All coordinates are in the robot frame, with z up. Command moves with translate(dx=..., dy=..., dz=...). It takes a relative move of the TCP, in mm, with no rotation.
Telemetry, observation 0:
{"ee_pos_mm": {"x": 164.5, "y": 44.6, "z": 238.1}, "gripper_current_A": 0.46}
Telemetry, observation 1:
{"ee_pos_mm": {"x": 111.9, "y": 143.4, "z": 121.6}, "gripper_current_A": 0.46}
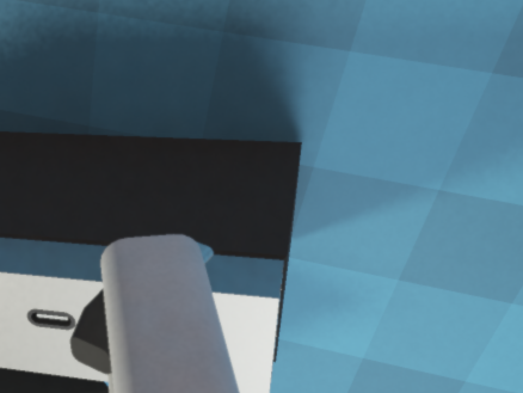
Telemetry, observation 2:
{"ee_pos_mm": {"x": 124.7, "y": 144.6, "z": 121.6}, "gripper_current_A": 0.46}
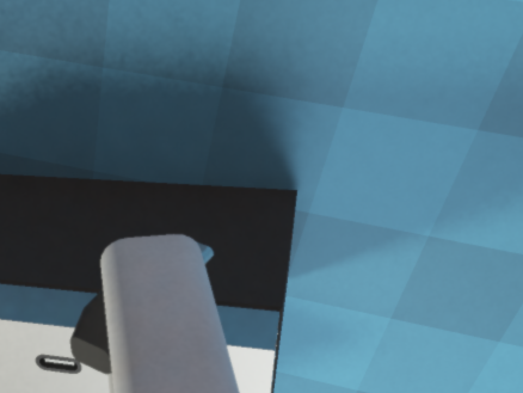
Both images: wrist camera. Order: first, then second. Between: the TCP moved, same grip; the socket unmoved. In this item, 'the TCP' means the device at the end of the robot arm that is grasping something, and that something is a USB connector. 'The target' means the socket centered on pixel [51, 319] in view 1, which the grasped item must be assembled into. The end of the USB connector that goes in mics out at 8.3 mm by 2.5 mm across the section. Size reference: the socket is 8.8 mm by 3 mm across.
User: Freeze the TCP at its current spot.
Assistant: translate(dx=0.0, dy=0.0, dz=0.0)
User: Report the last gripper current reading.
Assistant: 0.46 A
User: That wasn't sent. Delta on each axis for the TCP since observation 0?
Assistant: {"x": -39.8, "y": 100.0, "z": -116.5}
